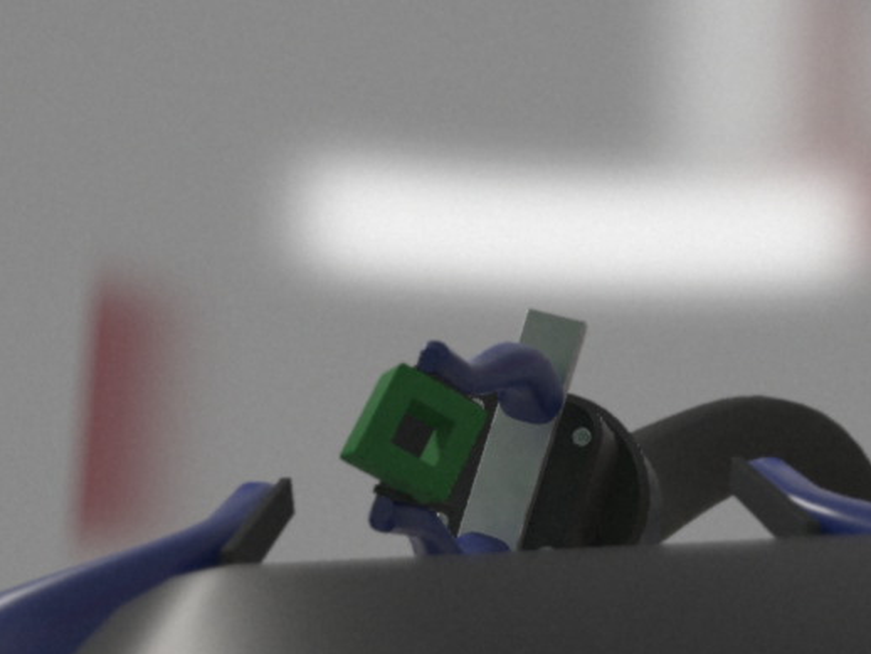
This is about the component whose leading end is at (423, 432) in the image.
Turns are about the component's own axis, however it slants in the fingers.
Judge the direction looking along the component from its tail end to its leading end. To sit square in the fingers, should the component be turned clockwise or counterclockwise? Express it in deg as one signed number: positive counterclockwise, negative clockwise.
-11
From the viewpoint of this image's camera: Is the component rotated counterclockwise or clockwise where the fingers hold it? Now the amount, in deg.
clockwise, 11°
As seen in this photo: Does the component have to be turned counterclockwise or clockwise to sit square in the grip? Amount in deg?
counterclockwise, 11°
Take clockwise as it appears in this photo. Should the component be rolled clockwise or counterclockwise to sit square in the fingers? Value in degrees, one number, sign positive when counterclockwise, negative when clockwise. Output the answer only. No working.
+11
